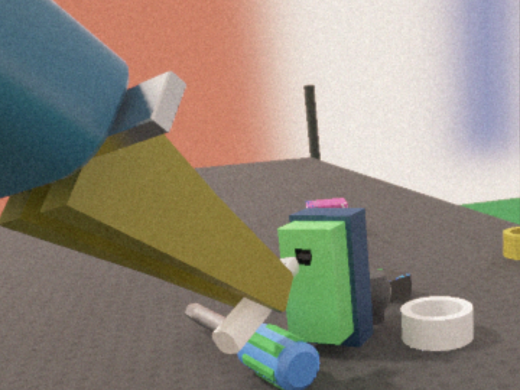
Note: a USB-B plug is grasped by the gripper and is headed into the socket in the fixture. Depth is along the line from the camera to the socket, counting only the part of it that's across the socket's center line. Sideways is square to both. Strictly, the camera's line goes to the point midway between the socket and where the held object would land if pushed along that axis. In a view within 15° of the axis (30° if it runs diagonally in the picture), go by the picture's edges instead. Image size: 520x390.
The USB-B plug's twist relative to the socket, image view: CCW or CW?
CCW

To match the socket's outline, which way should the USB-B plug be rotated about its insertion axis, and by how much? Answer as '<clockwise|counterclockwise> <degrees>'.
clockwise 12

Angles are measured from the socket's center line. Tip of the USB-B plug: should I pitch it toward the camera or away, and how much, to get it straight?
Away, 14°

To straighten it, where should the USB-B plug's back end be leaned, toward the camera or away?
It should be leaned toward the camera.

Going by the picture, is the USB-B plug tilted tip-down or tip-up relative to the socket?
tip-up

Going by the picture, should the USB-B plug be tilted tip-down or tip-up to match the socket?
tip-down

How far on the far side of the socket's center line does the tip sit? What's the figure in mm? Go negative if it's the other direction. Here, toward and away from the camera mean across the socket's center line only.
-0.2
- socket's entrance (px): (303, 257)
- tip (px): (291, 264)
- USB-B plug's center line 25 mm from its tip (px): (262, 298)
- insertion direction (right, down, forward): [0.37, -0.27, 0.89]
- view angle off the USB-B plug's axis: 48°
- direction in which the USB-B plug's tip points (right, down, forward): [0.40, -0.58, 0.71]
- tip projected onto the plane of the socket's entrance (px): (304, 257)
